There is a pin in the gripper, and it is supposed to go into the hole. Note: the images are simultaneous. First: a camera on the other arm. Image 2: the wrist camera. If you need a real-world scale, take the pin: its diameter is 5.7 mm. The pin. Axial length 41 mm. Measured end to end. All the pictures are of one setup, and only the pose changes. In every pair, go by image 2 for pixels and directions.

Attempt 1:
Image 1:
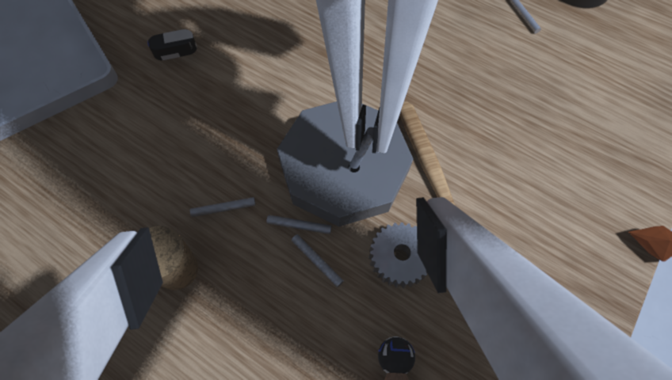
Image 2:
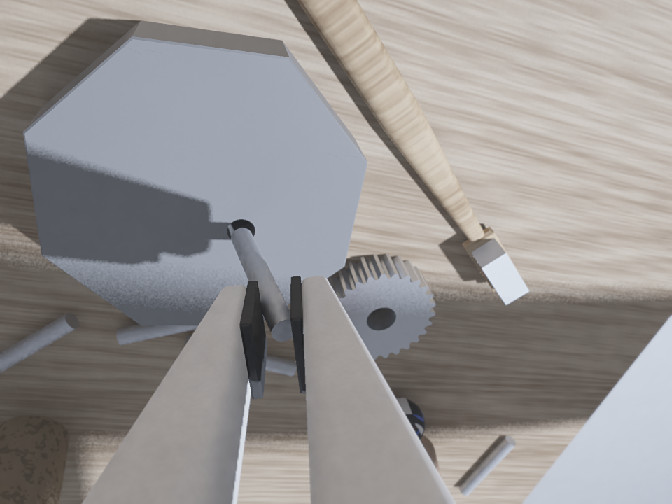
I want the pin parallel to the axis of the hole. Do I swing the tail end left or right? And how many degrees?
Left, 10.5 deg
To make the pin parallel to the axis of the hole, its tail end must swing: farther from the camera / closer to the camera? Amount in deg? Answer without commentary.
Farther, 3.0 deg
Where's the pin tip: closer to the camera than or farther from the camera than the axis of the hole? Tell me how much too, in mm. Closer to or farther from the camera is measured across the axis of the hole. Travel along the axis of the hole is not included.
Closer, 0.1 mm
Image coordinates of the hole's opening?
[241, 231]

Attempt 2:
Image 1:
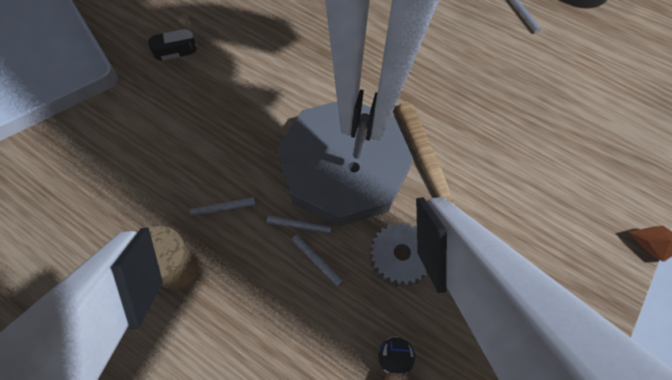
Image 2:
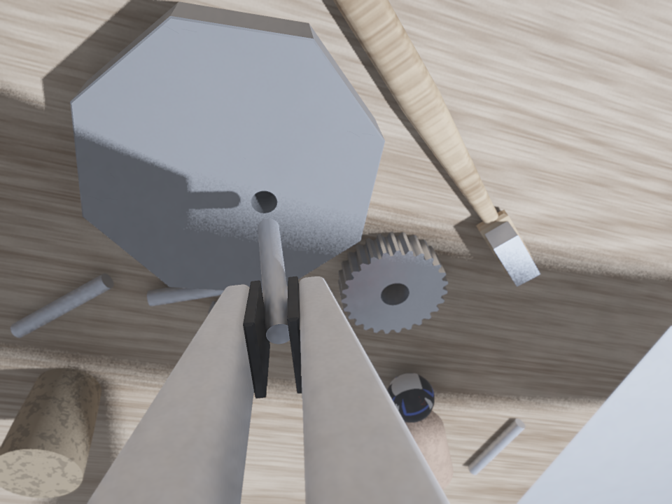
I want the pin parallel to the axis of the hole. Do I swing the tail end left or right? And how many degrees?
Left, 2.7 deg
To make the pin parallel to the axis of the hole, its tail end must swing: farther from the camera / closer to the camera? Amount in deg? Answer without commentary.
Farther, 0.3 deg
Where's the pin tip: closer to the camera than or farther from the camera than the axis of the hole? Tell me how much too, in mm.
Closer, 1.1 mm
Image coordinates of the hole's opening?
[264, 202]

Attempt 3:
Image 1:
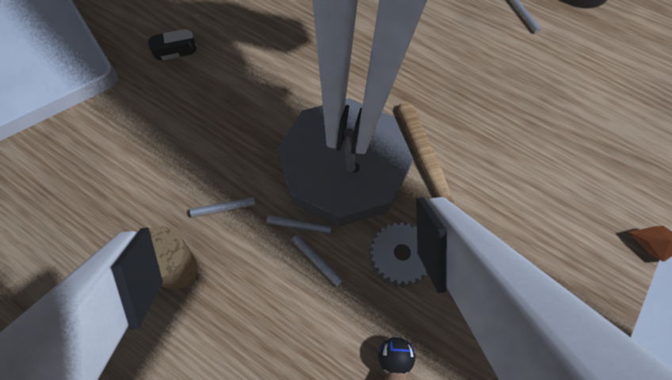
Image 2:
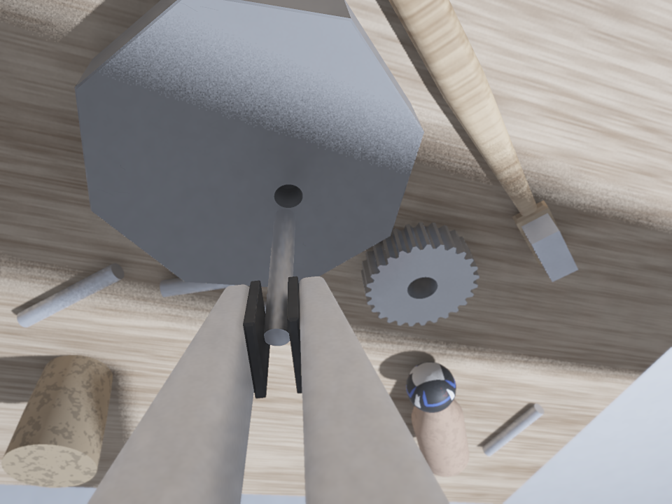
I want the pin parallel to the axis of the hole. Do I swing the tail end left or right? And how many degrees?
Right, 4.0 deg
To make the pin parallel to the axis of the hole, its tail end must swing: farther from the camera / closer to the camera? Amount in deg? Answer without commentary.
Closer, 0.1 deg
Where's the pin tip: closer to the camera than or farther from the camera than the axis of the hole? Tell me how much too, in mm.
Farther, 3.6 mm
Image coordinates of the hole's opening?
[288, 196]

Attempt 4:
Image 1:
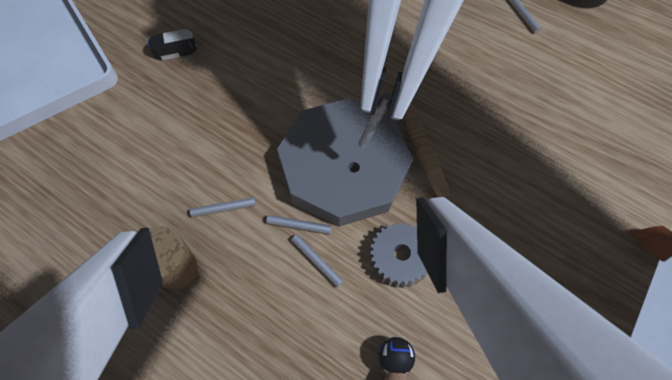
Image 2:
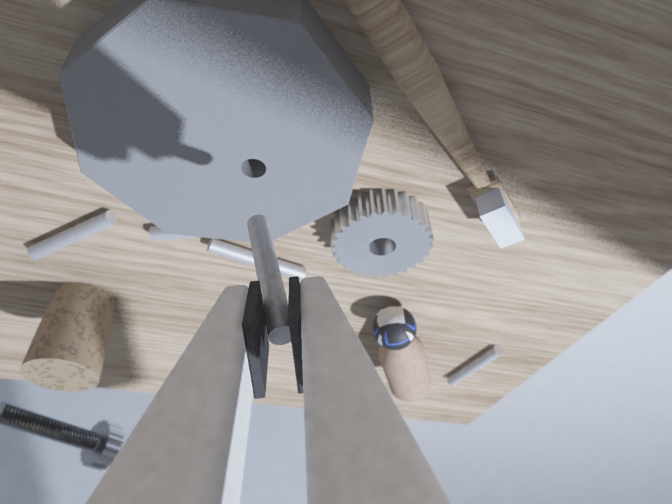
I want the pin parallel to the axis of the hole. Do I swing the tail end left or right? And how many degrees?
Left, 9.6 deg
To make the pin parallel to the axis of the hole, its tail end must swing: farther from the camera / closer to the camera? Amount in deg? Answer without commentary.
Farther, 13.7 deg
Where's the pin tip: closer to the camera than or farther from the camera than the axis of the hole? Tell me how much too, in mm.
Closer, 3.7 mm
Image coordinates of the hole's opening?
[253, 168]
